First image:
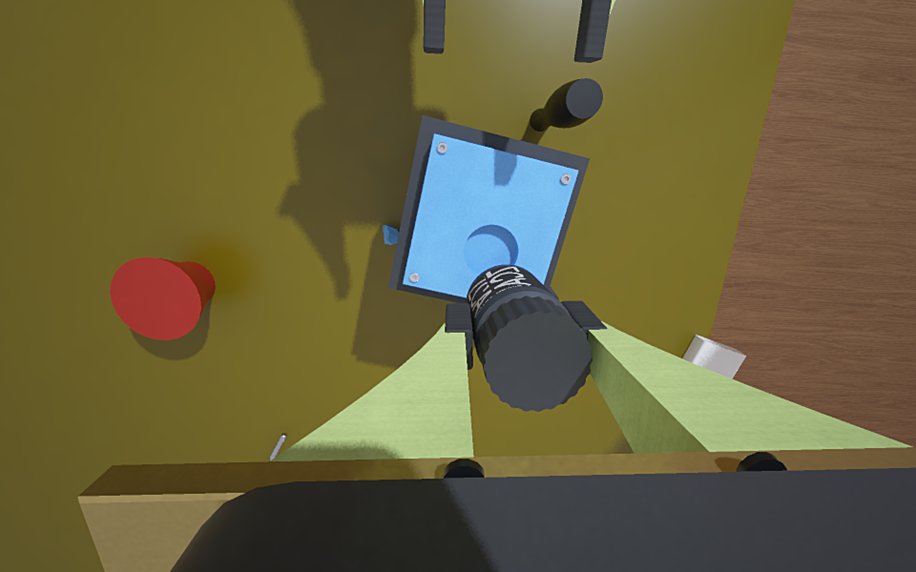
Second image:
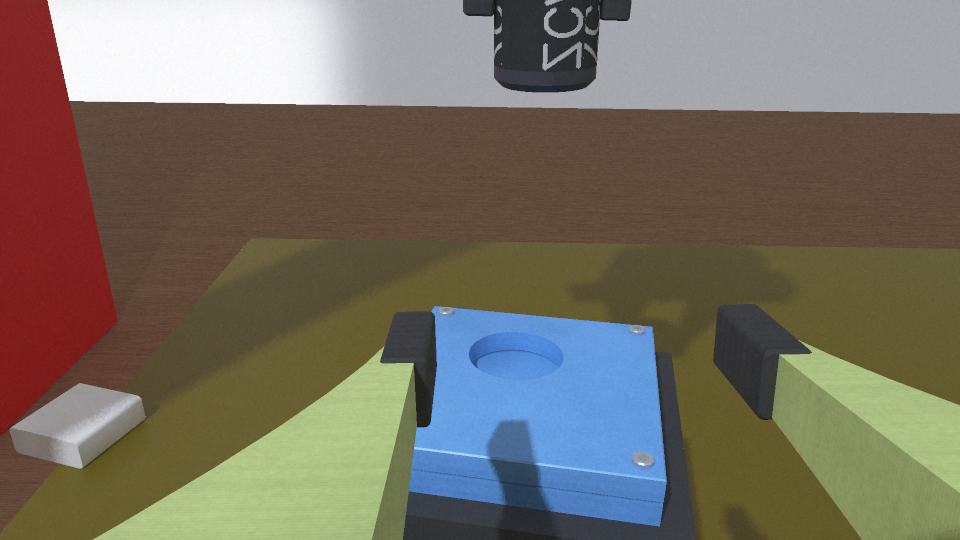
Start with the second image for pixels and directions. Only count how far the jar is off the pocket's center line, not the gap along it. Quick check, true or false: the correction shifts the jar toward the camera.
True

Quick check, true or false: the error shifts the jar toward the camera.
False

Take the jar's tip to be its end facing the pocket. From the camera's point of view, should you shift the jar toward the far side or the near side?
The near side

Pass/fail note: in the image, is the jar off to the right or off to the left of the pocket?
Off to the right

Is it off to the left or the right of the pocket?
right

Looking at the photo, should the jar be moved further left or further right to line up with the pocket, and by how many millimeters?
Further left, 4.5 mm
